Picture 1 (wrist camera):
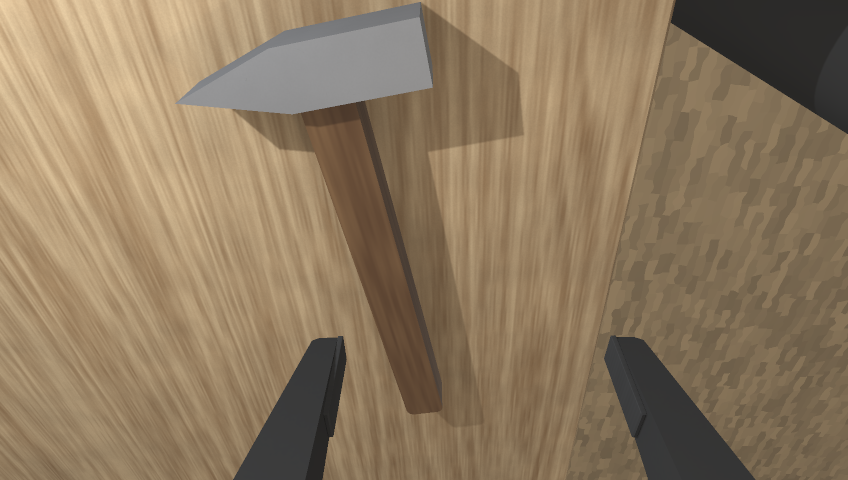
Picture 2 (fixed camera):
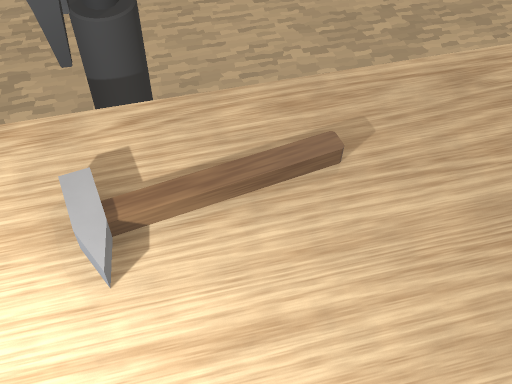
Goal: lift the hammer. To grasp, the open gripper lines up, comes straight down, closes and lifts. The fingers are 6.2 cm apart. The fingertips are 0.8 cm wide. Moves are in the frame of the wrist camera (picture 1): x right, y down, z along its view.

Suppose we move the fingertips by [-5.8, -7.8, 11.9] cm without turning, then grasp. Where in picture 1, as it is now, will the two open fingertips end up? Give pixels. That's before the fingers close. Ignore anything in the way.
[261, 129] and [391, 128]

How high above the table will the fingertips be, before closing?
3.4 cm

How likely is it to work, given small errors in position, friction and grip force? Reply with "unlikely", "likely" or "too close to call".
unlikely

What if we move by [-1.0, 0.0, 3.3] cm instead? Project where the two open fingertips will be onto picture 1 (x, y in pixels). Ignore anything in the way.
[329, 324] and [535, 324]

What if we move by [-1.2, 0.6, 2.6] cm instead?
[317, 348] and [532, 347]

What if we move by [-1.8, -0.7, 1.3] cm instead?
[283, 310] and [518, 309]

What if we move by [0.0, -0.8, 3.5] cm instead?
[362, 297] and [565, 296]

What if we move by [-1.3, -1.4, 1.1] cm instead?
[301, 283] and [541, 282]

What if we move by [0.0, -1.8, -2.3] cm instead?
[325, 279] and [650, 278]
